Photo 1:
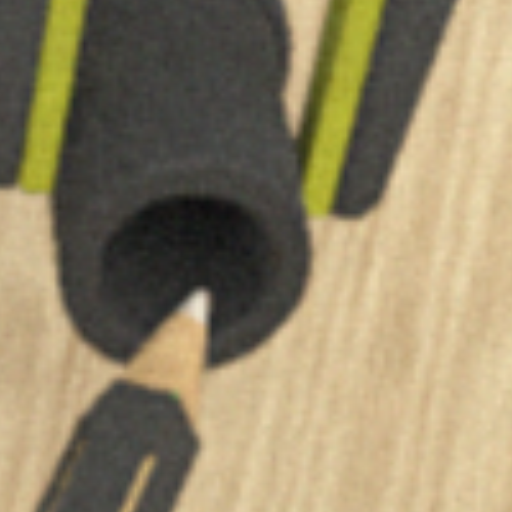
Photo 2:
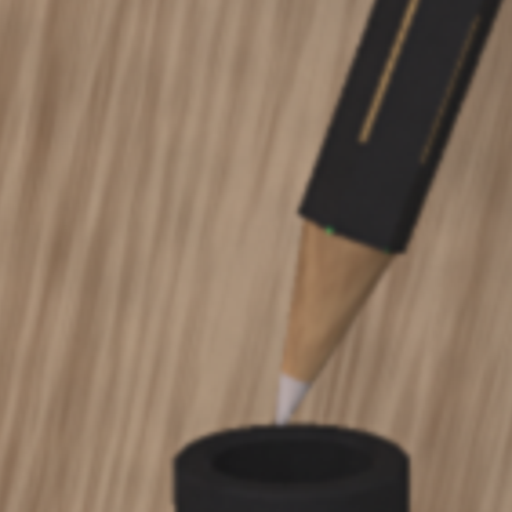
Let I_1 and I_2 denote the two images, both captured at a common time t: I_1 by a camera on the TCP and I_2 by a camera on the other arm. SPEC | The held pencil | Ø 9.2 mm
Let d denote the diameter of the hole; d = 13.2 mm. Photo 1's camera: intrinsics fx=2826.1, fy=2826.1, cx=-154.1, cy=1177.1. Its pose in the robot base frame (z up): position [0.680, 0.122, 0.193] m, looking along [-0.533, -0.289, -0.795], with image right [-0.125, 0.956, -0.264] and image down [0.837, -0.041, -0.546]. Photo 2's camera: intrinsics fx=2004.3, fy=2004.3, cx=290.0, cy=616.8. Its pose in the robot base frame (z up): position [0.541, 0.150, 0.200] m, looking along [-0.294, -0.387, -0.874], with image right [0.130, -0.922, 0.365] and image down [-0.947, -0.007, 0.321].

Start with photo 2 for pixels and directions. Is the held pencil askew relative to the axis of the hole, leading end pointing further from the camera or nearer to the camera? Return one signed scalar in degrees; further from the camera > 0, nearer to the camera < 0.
-3
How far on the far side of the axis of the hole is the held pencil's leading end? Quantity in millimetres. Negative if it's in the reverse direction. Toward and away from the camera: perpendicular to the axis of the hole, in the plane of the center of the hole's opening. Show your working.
Photo 2: leading end at [280, 423], hole at [291, 456]
Photo 1: leading end at [201, 297], hole at [185, 274]
Let g be the gap along the axis, d the offset away from photo 2's camera, and s the offset to the right in photo 2
s ≈ -0.9 mm
In photo 2 it looks 2.6 mm out along the axis: 0.95 g + 0.3 d = 2.6
In photo 1 it looks 1.8 mm out along the axis: 0.59 g + 0.76 d - 0.25 s = 1.8
Solving: g = 2.8 mm, d = -0.1 mm
Answer: -0.1
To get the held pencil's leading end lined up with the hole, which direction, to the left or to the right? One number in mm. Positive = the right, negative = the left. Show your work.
Leading end at [280, 423], hole at [291, 456]
Gap along the axis ≈ 2.8 mm
Pushed straight in, it lands at [280, 456]
Its miss has a component of 11.0 px to the left
Scale that way ≈ 12.33 px/mm
Offset = 11.0 / 12.33 = 0.9 mm
Answer: 0.9
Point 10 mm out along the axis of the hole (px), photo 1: [198, 357]
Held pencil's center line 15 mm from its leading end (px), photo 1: [145, 420]
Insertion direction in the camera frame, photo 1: [-0.02, -0.80, 0.60]
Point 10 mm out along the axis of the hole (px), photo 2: [290, 335]
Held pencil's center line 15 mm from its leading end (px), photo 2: [346, 247]
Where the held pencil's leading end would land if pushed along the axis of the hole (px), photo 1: [197, 274]
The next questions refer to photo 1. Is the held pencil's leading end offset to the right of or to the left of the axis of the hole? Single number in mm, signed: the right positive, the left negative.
0.9
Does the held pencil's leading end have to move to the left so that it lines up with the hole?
Yes
